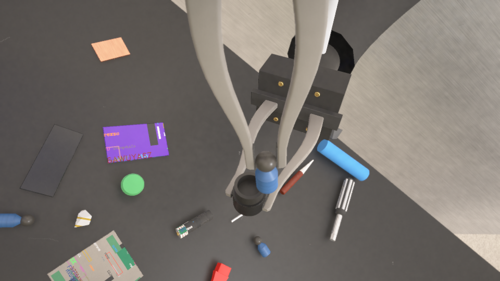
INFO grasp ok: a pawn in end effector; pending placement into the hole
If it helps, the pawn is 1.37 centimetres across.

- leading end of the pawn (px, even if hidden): (267, 184)
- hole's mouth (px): (249, 185)
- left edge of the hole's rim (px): (237, 184)
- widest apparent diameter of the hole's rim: 24 px
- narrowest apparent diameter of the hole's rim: 21 px
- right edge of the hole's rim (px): (261, 186)
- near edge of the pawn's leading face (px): (266, 193)
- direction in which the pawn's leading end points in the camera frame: [0.07, 0.66, 0.75]
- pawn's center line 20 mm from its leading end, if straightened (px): (269, 168)
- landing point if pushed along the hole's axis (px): (266, 190)

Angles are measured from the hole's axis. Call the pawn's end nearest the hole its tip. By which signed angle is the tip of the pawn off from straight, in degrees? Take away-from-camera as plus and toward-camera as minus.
-3°

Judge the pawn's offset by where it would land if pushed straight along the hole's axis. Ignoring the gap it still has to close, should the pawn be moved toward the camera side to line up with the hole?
No
